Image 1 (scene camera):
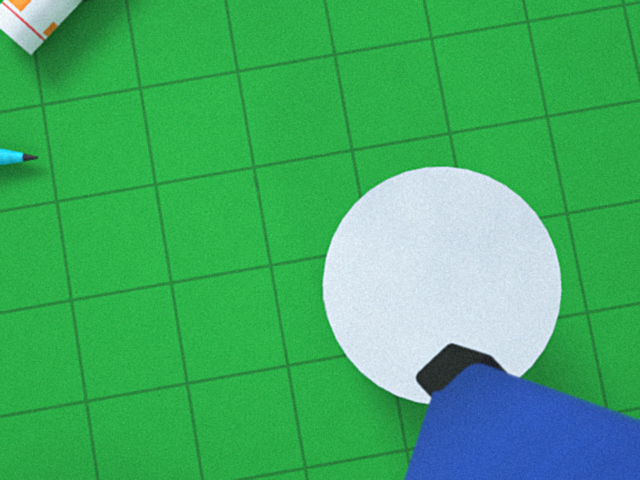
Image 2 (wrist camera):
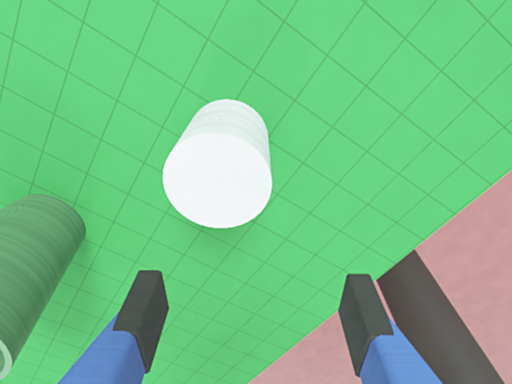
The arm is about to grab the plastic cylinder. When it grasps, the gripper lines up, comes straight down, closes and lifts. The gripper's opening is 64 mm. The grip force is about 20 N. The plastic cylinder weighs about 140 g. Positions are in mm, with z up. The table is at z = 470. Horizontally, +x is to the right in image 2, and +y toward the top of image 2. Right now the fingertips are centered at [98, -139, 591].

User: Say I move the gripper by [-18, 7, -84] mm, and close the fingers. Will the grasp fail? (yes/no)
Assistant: no

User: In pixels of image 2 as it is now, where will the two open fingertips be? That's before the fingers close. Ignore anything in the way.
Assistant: [172, 169] and [279, 171]

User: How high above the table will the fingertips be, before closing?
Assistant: 37 mm

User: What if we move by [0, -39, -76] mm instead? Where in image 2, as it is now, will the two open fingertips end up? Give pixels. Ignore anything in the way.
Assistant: [206, 238] and [304, 240]

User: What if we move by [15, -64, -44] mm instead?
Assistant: [227, 305] and [333, 307]
